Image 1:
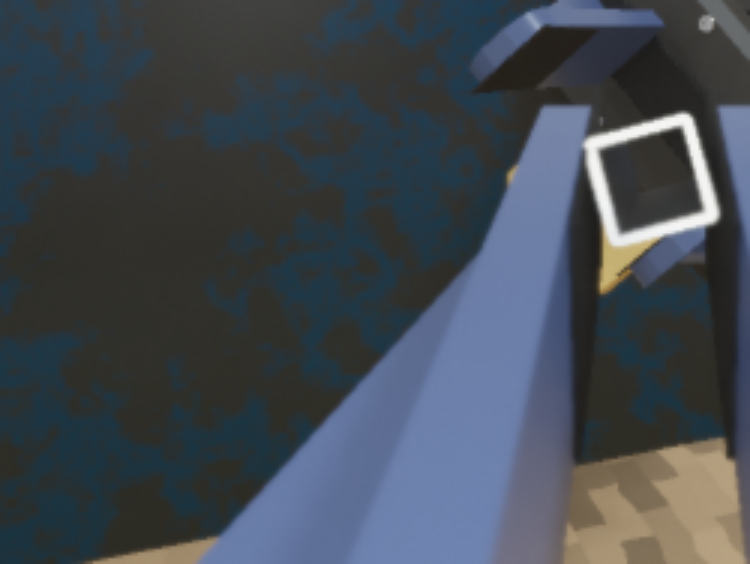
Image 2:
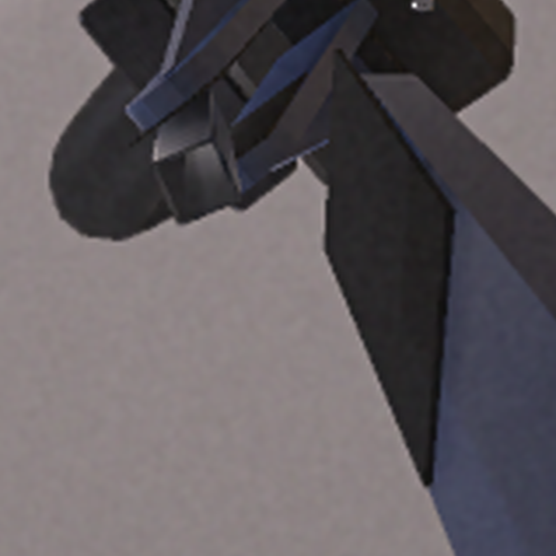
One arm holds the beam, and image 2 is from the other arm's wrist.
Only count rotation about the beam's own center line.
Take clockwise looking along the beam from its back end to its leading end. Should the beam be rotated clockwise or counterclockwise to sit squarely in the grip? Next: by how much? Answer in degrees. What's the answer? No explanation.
Clockwise, 15°
